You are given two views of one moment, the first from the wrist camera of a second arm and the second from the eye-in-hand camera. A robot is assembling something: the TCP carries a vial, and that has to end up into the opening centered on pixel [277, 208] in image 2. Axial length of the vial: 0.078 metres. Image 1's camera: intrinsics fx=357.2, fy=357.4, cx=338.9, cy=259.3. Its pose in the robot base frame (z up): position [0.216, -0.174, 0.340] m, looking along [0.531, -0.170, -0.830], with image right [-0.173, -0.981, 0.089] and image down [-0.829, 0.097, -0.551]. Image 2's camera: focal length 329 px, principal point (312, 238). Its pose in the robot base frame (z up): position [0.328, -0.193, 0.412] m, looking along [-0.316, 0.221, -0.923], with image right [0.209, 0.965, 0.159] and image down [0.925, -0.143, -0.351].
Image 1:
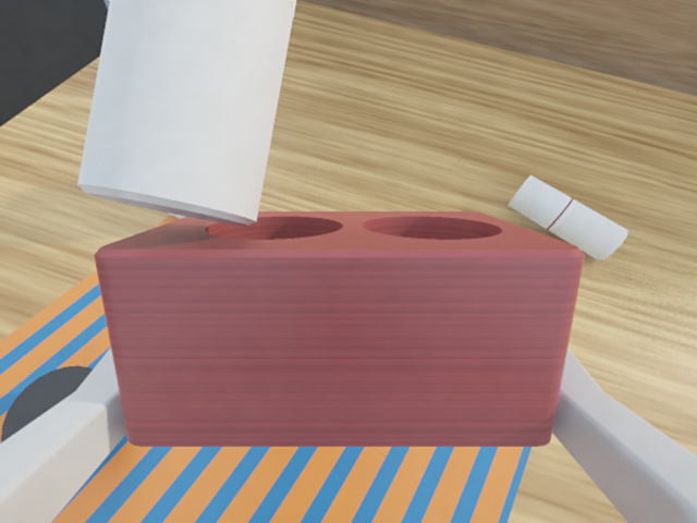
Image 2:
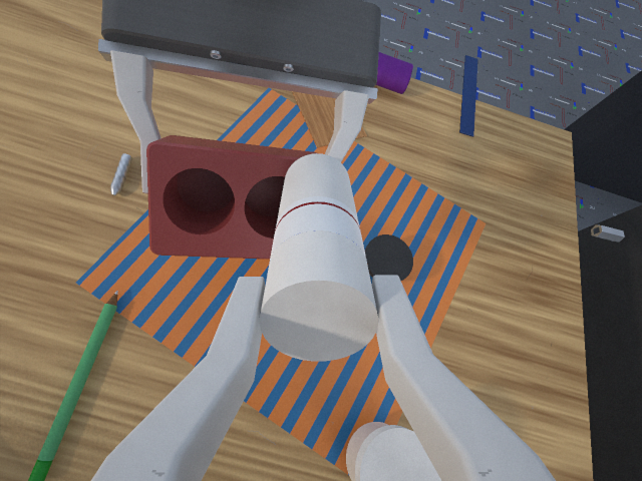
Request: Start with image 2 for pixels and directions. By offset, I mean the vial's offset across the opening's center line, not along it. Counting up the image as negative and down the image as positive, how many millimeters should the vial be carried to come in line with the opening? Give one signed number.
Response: +11.1 mm
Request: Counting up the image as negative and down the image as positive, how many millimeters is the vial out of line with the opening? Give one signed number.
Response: -11.1 mm
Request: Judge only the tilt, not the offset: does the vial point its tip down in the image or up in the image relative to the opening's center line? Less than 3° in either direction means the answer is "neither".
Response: up
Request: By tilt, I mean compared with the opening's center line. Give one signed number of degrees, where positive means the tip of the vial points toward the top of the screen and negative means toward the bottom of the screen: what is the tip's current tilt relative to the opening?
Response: 13
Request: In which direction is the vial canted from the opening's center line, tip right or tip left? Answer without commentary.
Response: right
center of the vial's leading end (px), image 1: (174, 211)
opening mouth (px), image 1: (276, 225)
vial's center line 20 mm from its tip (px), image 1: (194, 99)
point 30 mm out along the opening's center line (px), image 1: (269, 72)
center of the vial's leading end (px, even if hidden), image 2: (317, 184)
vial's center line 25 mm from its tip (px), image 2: (317, 213)
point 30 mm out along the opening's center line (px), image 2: (286, 231)
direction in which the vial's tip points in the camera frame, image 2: [0.01, -0.57, 0.82]
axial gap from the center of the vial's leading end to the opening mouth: 4.8 mm
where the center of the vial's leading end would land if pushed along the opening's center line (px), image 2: (314, 182)
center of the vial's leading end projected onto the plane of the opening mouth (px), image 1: (177, 238)
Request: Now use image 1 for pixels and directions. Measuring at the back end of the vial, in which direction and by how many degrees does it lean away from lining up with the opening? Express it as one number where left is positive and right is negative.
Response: -14°
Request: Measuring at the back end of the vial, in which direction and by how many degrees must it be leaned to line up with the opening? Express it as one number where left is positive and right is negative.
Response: +14°
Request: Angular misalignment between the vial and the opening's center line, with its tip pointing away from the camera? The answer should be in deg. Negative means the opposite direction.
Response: -11
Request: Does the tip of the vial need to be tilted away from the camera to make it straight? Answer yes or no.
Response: yes
